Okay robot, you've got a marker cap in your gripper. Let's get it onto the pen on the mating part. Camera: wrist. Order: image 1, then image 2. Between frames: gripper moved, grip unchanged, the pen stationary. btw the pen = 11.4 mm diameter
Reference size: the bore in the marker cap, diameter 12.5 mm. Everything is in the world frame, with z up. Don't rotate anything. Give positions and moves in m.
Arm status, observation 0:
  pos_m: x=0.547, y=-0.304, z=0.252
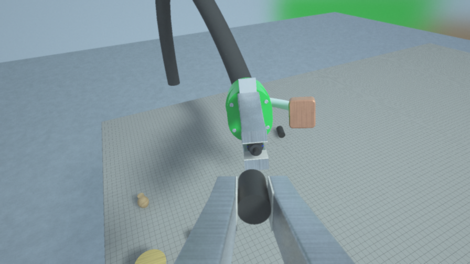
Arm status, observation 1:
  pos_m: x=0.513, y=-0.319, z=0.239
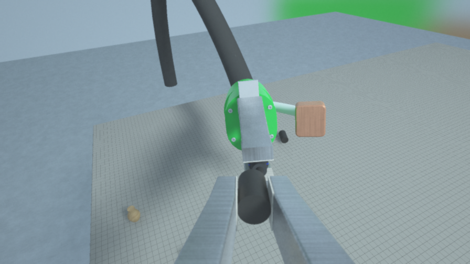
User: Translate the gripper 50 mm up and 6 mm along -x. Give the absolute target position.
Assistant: x=0.507, y=-0.319, z=0.289

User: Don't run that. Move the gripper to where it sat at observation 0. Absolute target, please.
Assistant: x=0.547, y=-0.304, z=0.252
